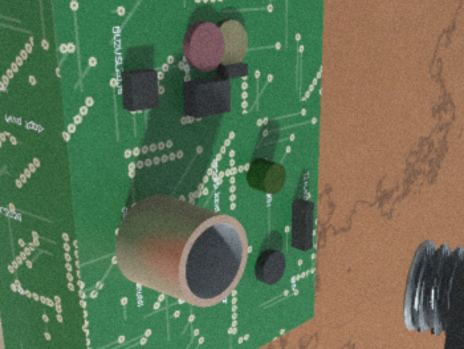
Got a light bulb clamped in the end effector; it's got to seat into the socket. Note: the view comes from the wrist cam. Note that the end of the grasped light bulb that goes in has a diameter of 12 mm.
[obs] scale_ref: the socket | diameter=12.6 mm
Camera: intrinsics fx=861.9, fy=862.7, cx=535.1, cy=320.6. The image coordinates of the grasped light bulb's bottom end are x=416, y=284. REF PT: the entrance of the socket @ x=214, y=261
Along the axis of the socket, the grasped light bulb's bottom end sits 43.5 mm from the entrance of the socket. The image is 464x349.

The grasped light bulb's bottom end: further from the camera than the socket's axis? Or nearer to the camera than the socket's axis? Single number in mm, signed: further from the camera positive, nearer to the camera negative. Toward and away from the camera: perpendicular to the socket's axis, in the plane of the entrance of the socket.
-17.0
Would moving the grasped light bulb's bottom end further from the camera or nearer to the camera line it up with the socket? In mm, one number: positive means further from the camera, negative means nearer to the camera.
17.0
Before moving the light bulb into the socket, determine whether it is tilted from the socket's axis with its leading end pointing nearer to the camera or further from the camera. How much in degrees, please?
13° nearer
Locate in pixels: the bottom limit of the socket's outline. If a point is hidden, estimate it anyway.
x=201, y=298
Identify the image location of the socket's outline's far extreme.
x=238, y=268
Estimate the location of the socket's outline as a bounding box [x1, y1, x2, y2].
[185, 223, 242, 299]
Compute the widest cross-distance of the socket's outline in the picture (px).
79
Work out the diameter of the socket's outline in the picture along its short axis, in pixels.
52
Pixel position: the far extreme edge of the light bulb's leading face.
x=425, y=290
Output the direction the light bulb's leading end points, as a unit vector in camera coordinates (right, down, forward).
[-0.98, -0.20, 0.09]
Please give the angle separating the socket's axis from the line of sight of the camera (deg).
51
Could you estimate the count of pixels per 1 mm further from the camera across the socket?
4.2
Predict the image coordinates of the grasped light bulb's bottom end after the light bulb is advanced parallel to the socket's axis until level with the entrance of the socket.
x=153, y=196
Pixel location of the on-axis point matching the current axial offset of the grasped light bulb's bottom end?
x=450, y=345
